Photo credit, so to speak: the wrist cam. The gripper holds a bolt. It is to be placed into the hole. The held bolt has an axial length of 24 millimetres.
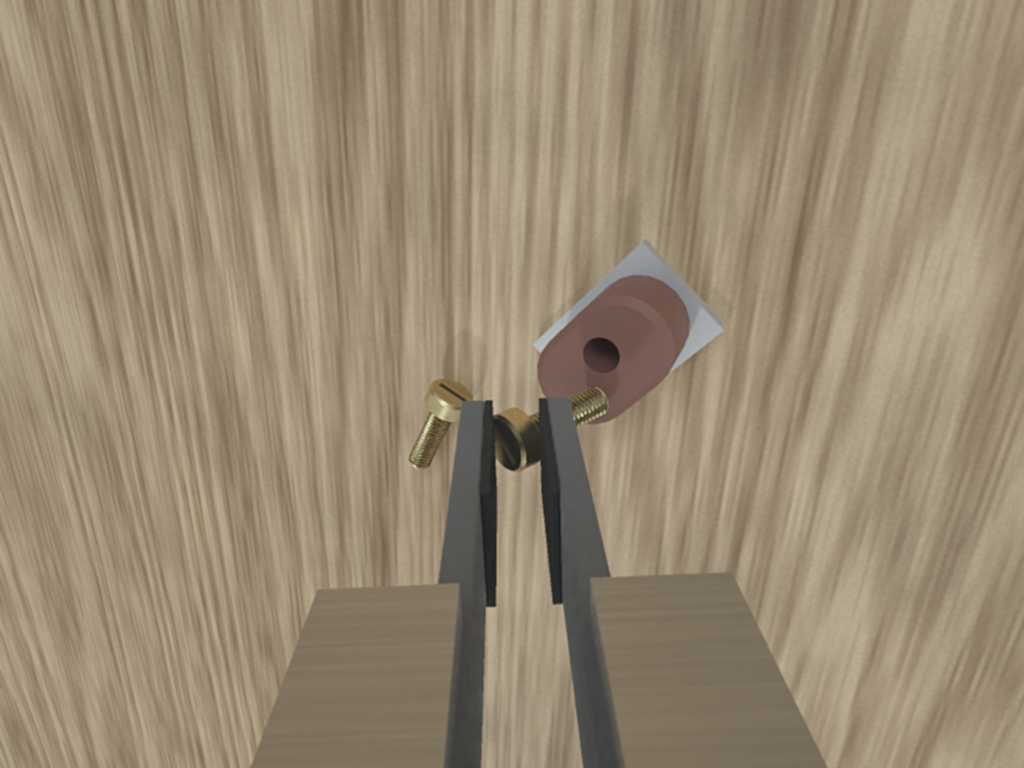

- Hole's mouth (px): (601, 355)
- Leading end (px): (598, 400)
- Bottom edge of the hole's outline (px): (600, 373)
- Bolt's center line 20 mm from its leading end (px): (520, 437)
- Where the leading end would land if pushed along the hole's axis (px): (601, 397)
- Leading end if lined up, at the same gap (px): (598, 358)
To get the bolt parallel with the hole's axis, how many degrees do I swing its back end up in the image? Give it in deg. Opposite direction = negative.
5
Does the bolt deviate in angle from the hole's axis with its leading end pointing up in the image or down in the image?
Up
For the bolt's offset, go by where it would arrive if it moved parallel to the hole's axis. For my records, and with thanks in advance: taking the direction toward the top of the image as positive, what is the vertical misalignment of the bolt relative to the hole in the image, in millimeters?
-9 mm
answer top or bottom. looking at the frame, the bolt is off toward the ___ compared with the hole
bottom
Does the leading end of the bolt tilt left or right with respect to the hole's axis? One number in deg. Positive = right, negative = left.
29
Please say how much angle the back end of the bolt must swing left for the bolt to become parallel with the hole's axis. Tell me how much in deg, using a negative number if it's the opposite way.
-29
